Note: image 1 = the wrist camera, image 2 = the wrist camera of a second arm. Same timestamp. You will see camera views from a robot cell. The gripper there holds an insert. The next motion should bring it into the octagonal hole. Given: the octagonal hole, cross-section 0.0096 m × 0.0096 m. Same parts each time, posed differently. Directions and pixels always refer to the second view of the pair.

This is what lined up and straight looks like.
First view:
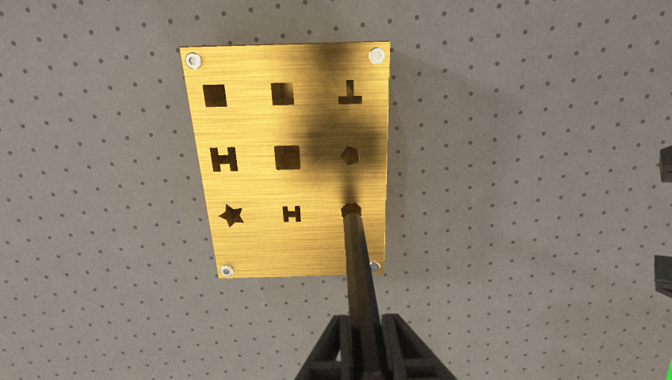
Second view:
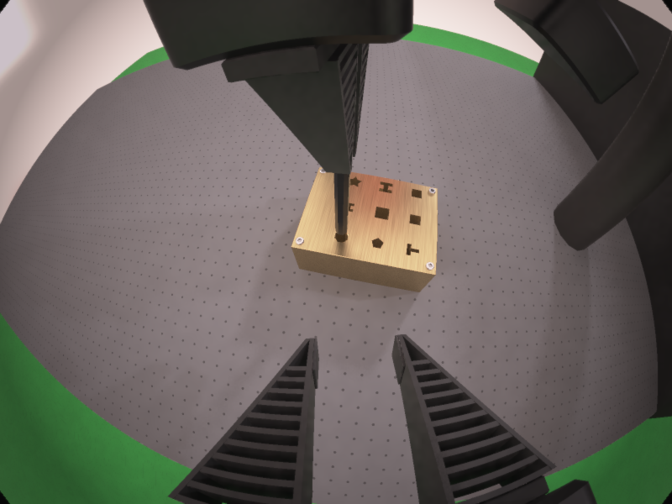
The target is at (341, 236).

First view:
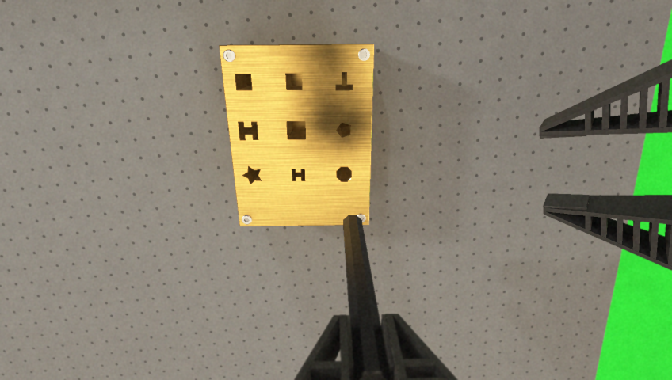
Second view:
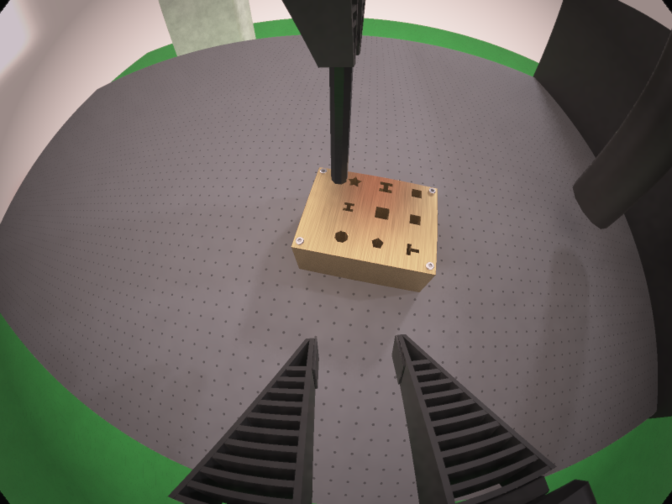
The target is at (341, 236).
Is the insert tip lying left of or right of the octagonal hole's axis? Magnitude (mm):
1.5 mm left

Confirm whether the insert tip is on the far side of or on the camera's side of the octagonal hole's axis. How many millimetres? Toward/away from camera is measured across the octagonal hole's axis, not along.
1.4 mm to the camera's side

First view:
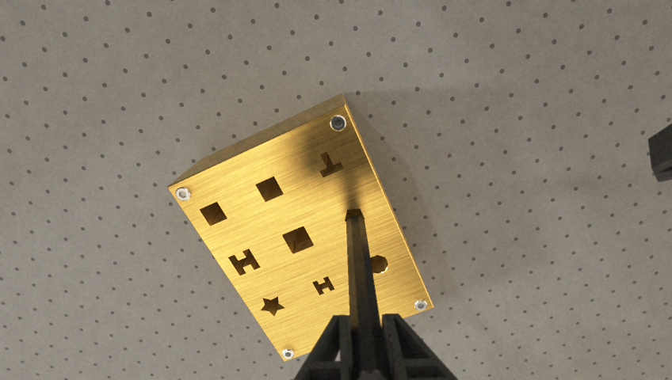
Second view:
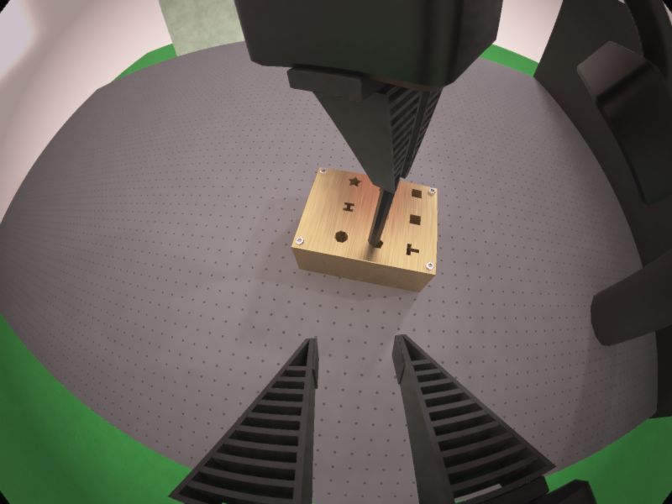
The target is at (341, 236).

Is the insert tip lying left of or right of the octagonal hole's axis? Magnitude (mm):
24.4 mm right

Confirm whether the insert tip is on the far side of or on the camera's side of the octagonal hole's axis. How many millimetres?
0.9 mm to the camera's side

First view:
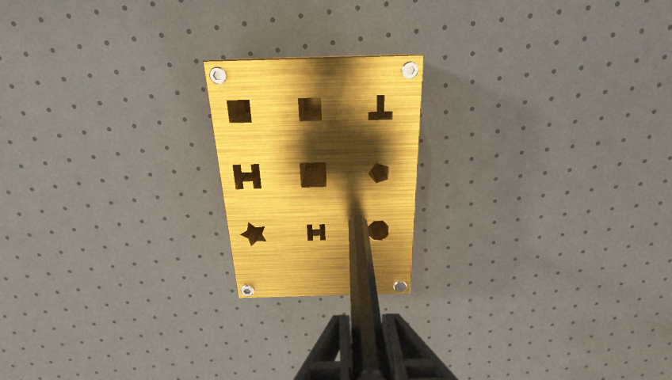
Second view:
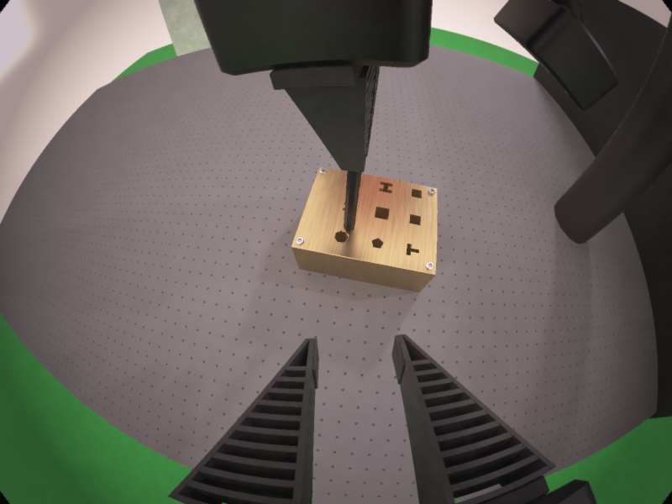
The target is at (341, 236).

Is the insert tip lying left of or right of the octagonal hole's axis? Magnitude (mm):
5.6 mm right

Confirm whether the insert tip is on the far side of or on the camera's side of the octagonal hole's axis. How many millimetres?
8.6 mm to the far side

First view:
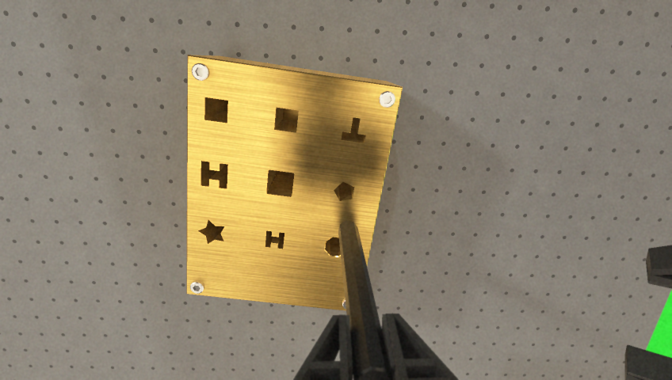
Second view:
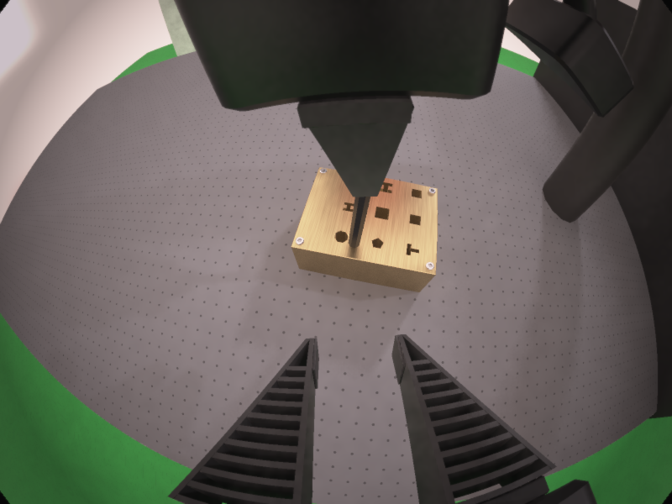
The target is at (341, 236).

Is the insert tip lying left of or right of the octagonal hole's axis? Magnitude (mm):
9.7 mm right

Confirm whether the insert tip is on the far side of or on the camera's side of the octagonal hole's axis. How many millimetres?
5.5 mm to the camera's side
